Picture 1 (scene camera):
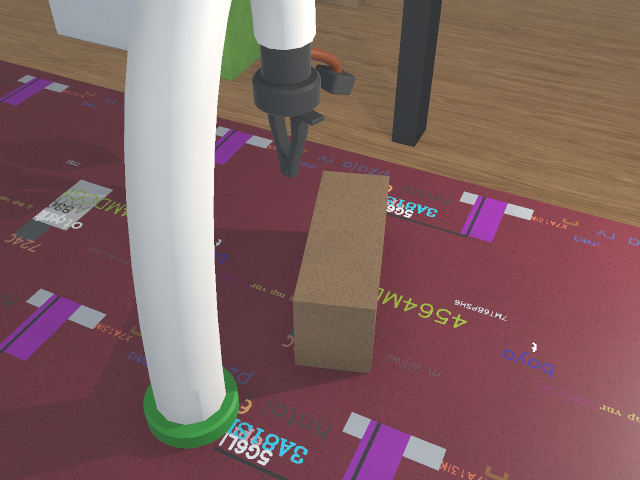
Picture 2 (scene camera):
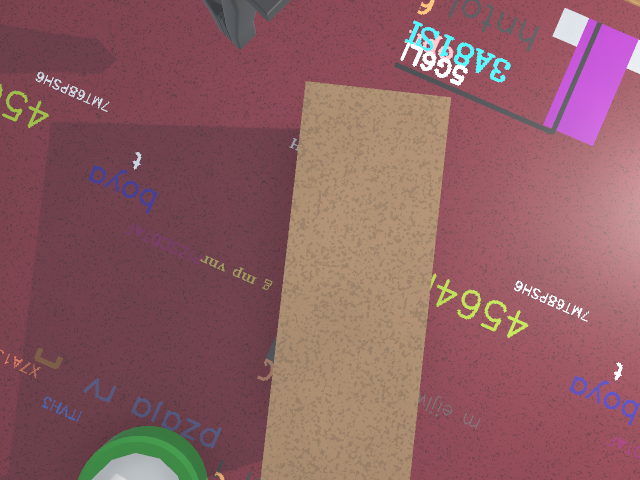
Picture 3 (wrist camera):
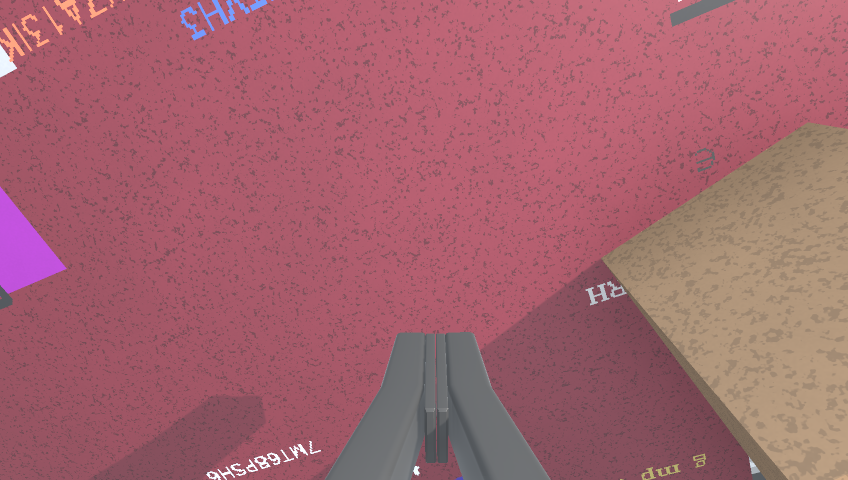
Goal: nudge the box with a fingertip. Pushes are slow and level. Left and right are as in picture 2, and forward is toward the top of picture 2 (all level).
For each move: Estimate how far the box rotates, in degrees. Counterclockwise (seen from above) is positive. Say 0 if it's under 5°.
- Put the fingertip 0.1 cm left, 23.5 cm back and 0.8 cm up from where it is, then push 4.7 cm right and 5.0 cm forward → 15
